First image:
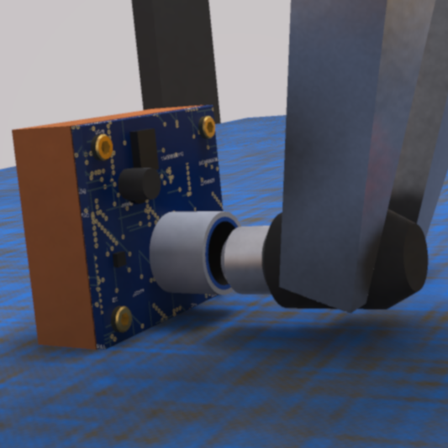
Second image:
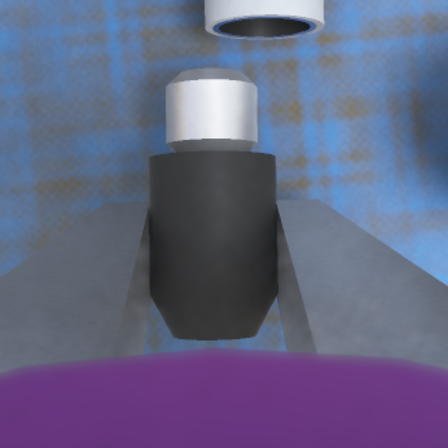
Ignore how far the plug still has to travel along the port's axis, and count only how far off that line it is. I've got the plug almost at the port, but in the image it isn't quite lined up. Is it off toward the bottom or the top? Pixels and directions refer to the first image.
bottom
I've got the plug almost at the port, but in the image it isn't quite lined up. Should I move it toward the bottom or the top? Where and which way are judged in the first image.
top
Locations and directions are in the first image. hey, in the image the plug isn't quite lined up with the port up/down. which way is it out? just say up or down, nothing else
down
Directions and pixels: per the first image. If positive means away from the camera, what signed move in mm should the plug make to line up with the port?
+9 mm
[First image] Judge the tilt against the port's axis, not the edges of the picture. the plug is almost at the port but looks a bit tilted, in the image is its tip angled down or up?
its tip is angled down.
